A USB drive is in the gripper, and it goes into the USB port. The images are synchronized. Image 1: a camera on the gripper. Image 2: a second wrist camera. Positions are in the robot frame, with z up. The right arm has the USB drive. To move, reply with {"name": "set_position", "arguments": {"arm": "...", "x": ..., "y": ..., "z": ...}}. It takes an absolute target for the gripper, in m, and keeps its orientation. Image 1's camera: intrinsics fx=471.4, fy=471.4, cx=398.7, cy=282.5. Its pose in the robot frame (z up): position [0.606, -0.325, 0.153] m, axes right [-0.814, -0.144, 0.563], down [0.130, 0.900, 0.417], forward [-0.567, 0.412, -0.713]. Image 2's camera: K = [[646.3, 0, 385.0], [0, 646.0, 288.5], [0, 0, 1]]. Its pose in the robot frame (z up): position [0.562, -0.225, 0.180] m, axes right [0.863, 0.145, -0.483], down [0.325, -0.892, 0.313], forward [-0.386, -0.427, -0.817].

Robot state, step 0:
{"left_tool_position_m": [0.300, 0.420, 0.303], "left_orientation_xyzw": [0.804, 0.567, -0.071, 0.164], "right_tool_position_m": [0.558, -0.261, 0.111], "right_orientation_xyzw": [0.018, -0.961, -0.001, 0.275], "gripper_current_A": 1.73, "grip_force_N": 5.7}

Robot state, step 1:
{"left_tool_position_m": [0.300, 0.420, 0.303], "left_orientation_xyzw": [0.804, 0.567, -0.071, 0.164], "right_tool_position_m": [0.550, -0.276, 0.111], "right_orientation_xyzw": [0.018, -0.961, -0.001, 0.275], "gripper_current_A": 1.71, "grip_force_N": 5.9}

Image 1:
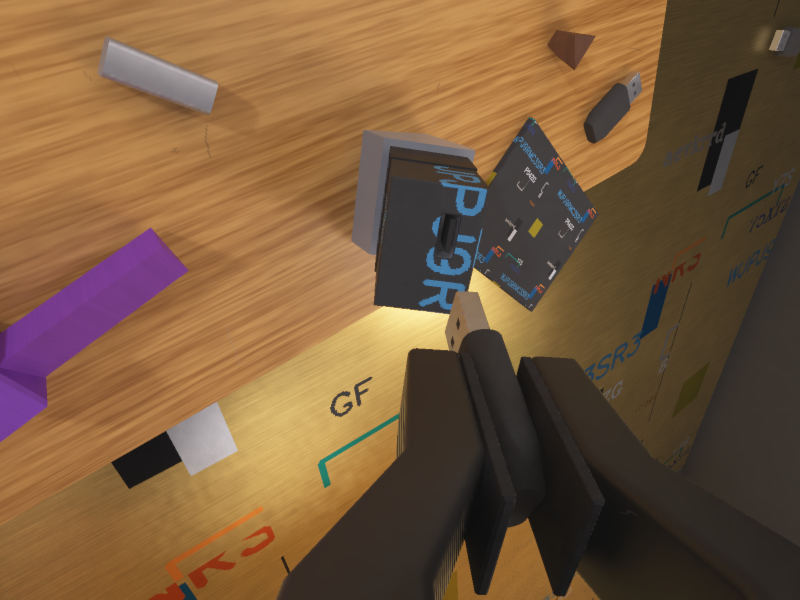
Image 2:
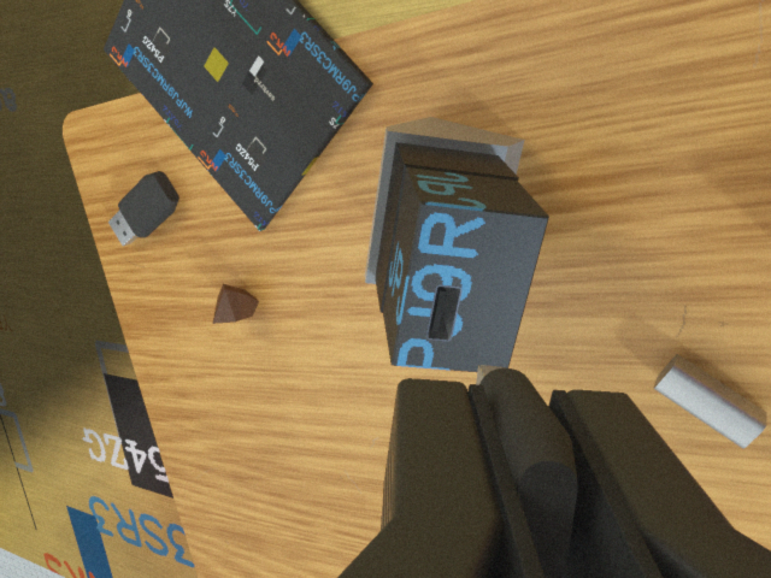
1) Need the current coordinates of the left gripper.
[0.300, 0.420, 0.303]
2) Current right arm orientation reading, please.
[0.018, -0.961, -0.001, 0.275]
